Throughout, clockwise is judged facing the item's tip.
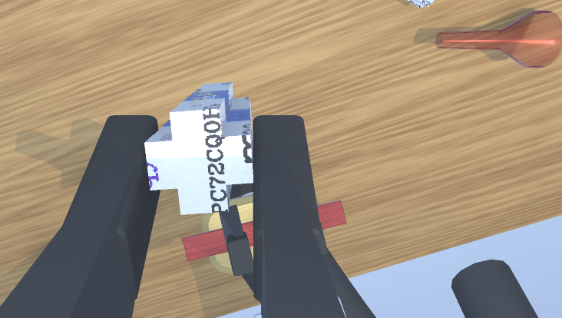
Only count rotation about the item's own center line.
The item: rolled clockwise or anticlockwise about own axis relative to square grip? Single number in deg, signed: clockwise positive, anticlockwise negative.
4
